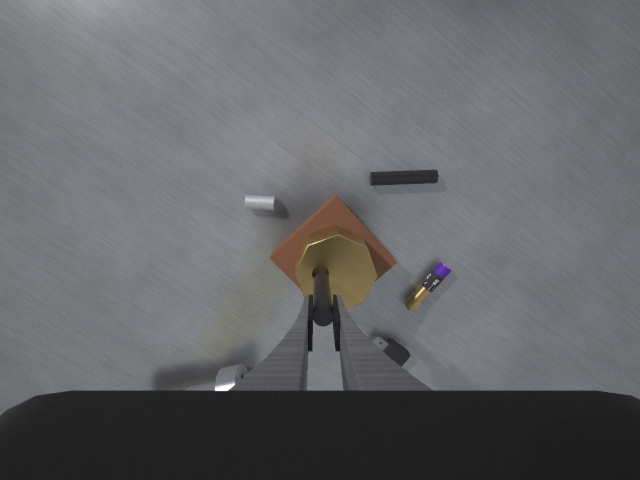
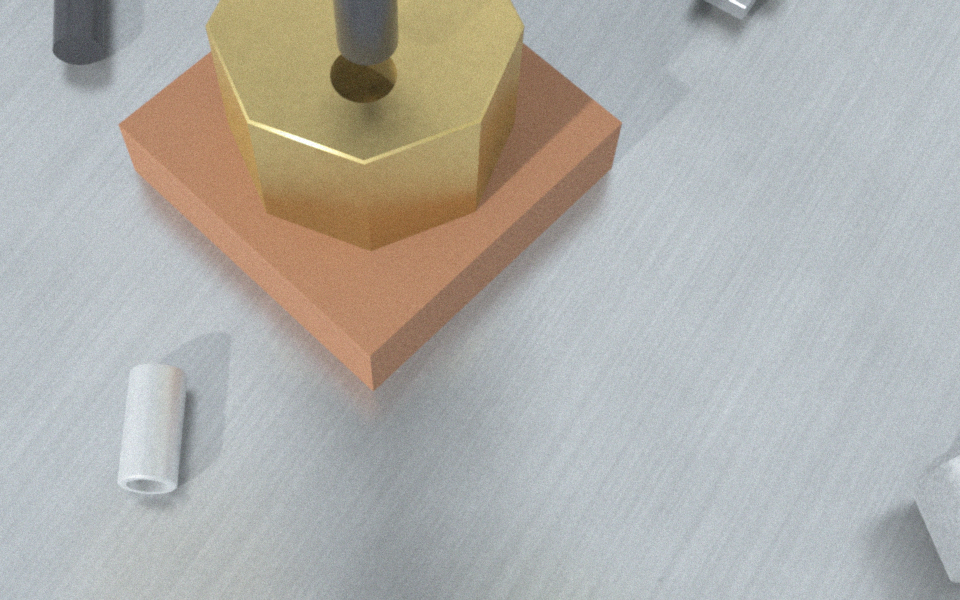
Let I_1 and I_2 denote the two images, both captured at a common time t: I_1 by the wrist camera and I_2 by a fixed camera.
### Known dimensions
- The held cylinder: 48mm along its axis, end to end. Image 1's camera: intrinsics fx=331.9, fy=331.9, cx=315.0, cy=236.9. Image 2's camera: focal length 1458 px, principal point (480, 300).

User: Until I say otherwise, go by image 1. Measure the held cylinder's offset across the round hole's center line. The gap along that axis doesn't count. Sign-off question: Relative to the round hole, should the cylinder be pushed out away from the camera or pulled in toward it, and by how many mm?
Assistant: In toward the camera, 1.0 mm
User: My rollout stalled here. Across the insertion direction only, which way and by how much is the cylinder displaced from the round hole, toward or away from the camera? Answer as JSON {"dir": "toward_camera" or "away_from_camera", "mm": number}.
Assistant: {"dir": "away_from_camera", "mm": 1.0}
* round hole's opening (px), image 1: (320, 274)
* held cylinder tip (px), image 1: (321, 280)
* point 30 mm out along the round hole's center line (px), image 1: (321, 292)
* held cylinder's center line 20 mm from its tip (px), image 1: (322, 293)
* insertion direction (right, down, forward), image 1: [0.00, -0.23, 0.97]
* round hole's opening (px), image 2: (363, 74)
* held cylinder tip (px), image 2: (367, 39)
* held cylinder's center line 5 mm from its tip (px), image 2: (366, 20)
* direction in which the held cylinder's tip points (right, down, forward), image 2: [-0.04, 0.42, 0.91]
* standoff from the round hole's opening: 9.5 mm
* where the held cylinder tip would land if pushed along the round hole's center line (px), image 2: (369, 72)
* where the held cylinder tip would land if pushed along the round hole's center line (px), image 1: (321, 275)
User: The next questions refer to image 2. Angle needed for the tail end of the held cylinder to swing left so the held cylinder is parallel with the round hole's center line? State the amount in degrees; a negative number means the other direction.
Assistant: 0.2
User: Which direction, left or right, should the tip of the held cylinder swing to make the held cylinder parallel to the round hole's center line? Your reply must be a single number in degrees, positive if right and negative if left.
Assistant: 0.2
